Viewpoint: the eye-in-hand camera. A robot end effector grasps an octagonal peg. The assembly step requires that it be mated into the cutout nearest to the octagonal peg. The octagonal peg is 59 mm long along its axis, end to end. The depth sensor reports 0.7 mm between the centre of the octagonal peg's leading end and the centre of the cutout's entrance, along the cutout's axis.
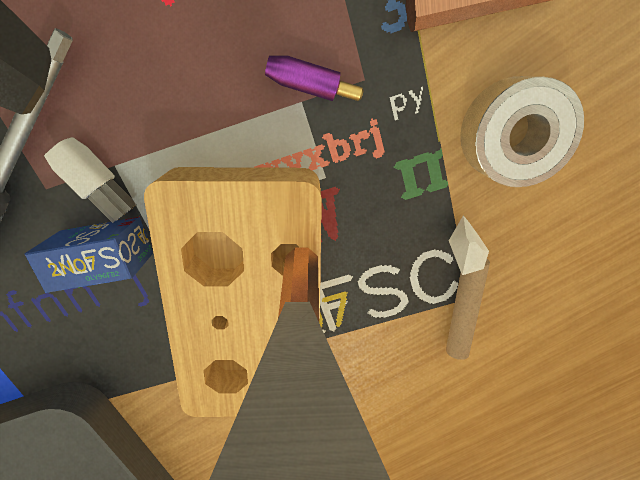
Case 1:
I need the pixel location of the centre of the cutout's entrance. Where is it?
(288, 260)
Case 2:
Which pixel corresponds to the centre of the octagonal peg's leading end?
(301, 261)
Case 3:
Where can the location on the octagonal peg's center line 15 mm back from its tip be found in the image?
(300, 281)
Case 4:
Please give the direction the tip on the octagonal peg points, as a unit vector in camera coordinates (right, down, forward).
[-0.02, -0.47, 0.88]
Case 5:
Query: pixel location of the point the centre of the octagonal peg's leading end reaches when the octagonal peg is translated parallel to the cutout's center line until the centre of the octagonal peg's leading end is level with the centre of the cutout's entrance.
(301, 260)
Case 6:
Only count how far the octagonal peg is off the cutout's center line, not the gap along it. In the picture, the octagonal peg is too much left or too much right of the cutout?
Too much right
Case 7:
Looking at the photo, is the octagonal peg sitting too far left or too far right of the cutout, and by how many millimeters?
Too far right, 5.6 mm
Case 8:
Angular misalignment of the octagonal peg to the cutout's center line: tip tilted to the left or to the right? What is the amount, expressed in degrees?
0 deg
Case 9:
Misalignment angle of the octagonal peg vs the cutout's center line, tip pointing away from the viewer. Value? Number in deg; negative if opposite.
-5
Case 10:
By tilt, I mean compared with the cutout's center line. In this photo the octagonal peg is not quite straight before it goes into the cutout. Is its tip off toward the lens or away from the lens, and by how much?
Toward the lens, 5°
